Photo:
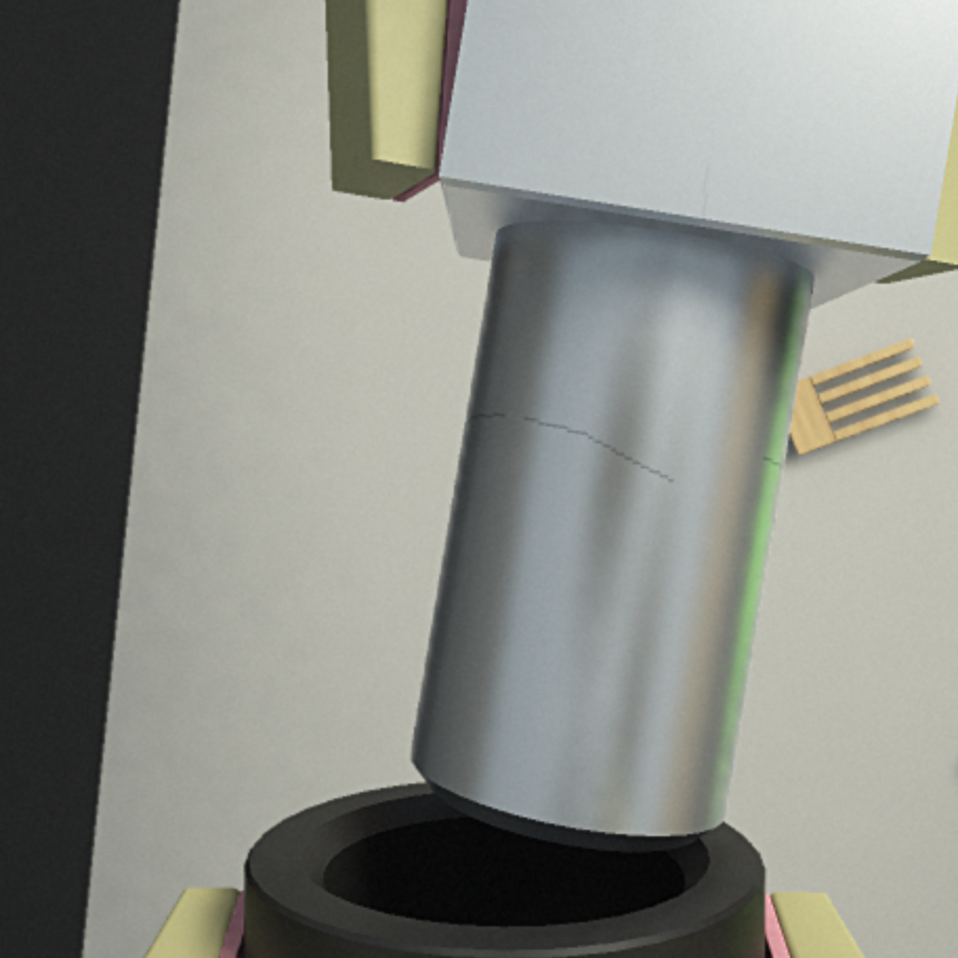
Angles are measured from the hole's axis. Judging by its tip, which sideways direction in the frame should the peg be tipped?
Right

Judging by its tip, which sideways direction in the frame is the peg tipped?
Left

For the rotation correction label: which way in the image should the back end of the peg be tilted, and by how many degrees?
Left, 9°

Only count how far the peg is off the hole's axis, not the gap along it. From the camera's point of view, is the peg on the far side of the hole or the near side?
The far side

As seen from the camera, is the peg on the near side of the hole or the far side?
far

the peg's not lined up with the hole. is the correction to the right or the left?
to the left
